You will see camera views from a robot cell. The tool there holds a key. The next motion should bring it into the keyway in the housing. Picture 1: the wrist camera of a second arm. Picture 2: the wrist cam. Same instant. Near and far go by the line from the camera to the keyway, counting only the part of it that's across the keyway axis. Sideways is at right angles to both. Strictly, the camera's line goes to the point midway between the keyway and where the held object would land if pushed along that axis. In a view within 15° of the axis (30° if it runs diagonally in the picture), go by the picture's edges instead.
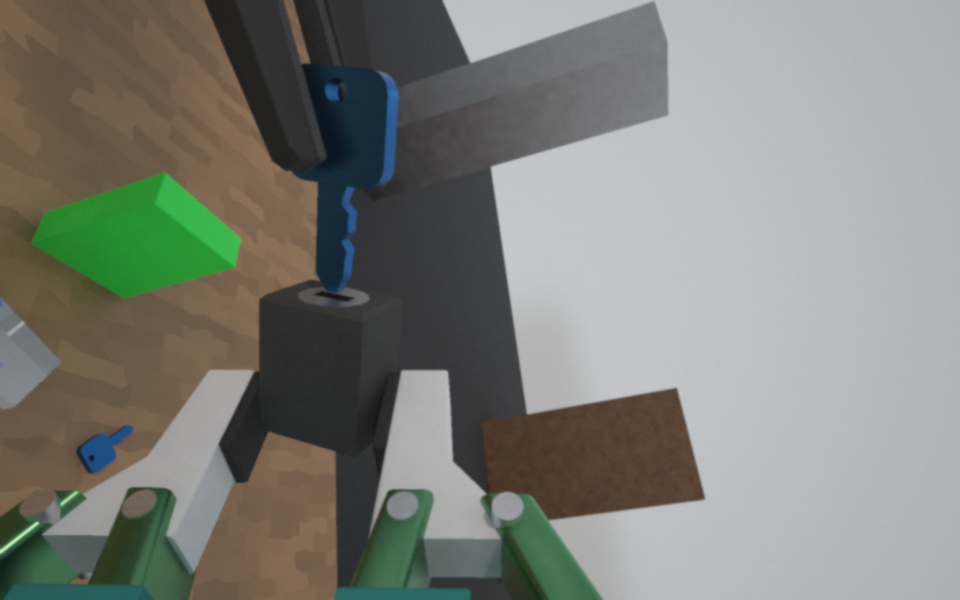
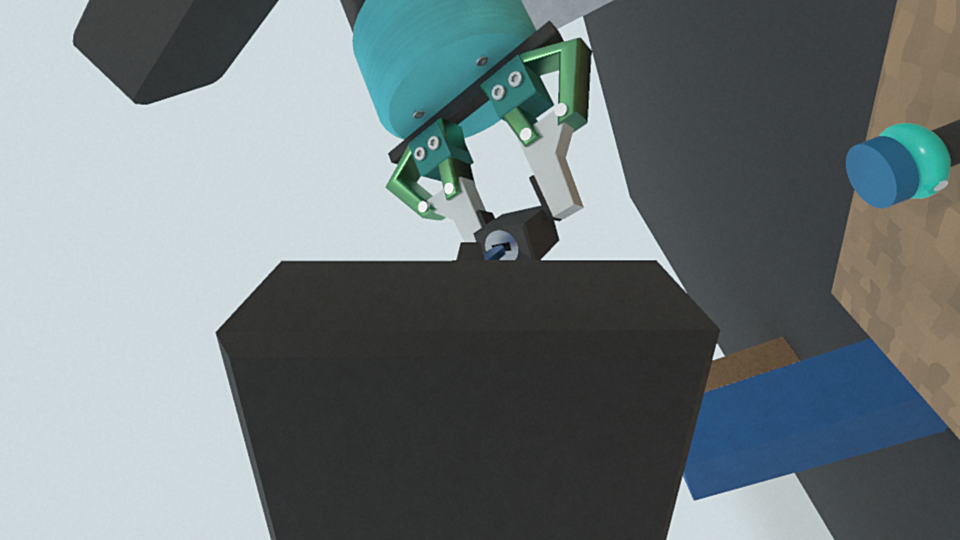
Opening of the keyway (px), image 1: (334, 296)
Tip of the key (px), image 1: (334, 290)
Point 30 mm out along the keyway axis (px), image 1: (340, 126)
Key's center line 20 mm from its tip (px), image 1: (338, 179)
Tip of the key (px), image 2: (499, 249)
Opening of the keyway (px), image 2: (501, 247)
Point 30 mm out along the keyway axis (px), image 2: (460, 280)
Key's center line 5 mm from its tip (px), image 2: (493, 253)
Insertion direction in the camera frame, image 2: [0.45, -0.37, 0.82]
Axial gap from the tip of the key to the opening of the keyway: 1.2 mm
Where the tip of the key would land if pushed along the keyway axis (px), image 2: (501, 247)
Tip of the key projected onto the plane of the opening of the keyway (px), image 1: (334, 296)
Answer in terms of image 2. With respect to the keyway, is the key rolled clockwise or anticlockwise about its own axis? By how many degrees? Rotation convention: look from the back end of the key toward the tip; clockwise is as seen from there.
0°
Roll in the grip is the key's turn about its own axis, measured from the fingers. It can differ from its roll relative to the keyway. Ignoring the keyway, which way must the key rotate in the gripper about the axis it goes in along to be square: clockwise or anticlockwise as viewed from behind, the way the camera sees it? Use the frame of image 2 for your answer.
clockwise
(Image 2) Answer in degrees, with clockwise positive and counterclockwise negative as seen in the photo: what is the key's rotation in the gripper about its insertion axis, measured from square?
-20°
